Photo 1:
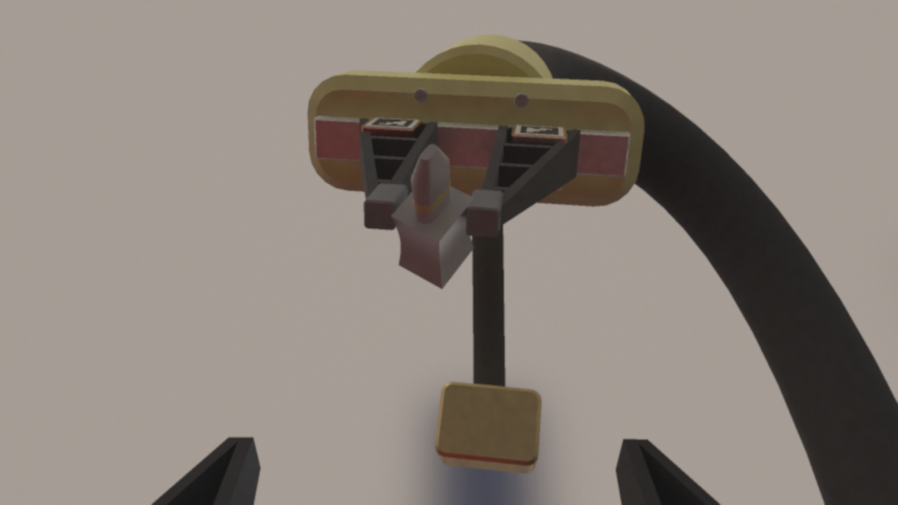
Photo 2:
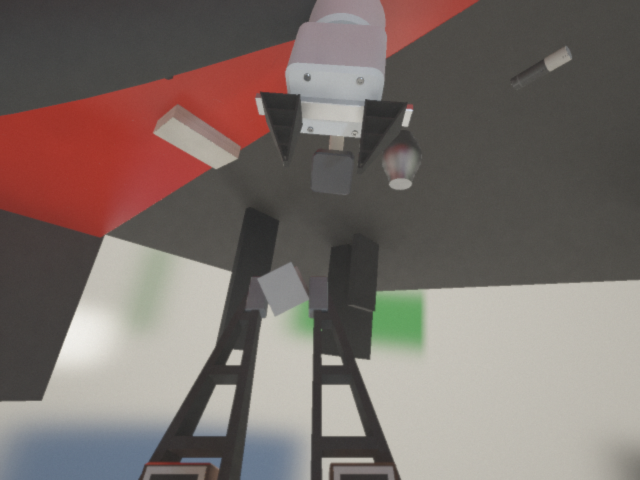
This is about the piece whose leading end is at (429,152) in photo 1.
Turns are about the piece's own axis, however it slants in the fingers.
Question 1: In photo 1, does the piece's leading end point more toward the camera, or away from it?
toward

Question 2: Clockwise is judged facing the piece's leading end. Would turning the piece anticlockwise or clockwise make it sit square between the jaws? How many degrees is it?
anticlockwise, 26 degrees

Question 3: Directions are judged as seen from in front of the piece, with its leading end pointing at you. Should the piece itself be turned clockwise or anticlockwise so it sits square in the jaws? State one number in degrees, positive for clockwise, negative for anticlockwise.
-26
